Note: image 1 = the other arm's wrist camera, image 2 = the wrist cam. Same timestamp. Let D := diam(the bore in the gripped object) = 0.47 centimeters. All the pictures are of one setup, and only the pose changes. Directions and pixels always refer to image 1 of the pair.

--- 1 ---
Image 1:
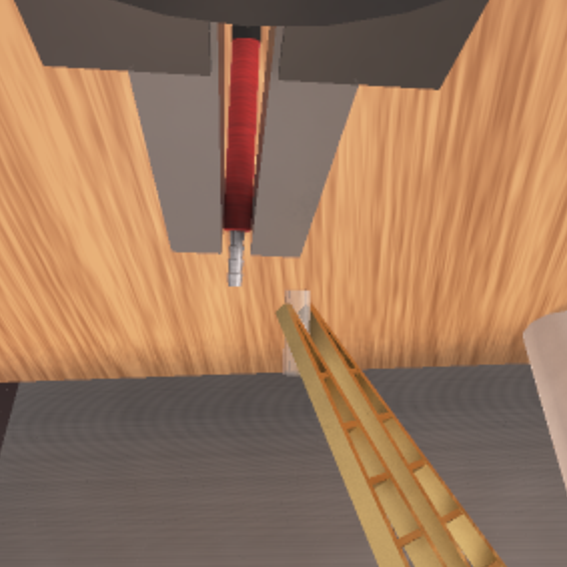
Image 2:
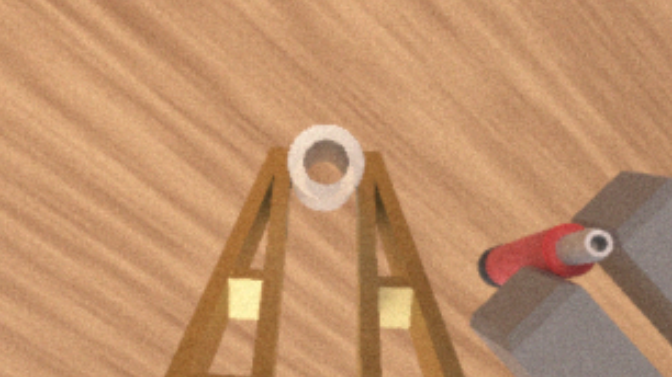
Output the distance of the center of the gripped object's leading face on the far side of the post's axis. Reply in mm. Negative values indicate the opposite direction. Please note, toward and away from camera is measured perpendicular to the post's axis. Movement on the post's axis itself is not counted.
29.6
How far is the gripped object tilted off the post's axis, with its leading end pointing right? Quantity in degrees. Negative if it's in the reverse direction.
-2
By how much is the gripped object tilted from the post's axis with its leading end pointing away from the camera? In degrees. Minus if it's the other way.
2

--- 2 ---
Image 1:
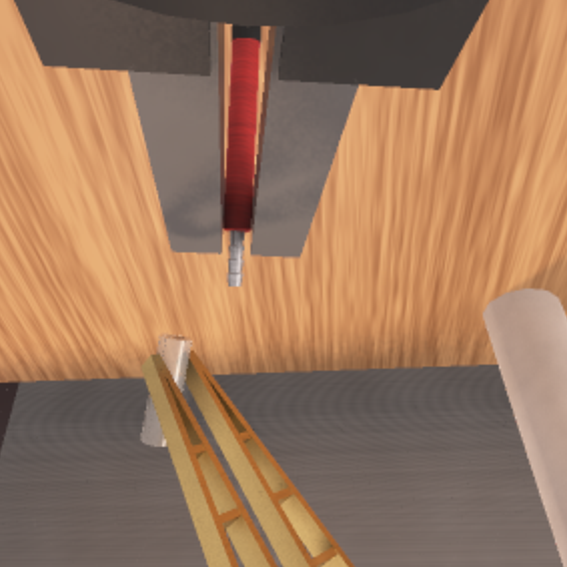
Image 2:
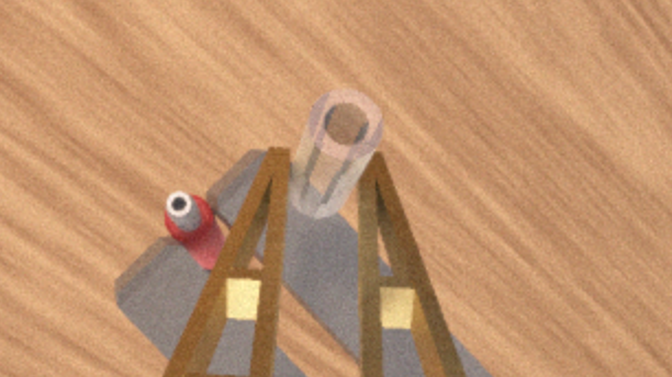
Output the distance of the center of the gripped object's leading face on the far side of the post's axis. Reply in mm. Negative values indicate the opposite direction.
-12.5
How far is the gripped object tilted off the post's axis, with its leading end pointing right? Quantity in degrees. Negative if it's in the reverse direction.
8
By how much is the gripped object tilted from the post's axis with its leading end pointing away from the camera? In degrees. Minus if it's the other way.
-1
